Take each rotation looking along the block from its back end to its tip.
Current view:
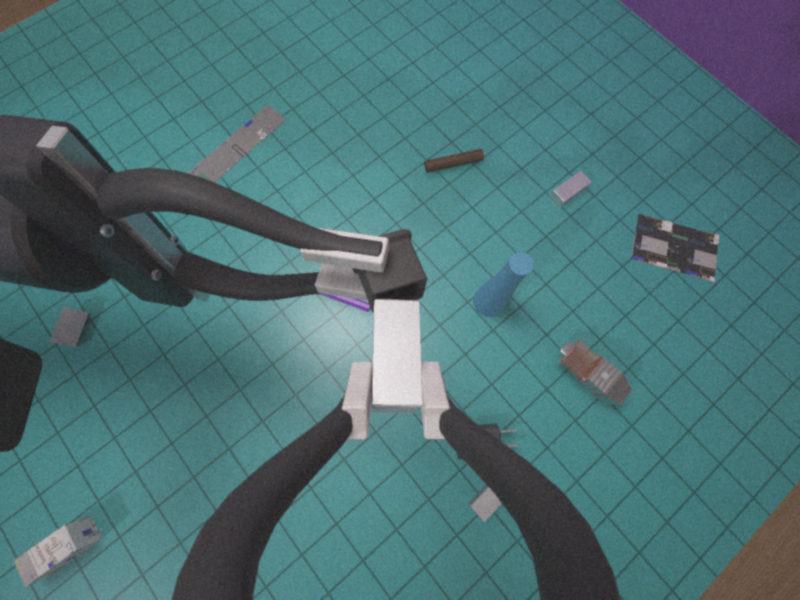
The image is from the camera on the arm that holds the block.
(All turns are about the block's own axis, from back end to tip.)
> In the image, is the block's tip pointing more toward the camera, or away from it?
Away
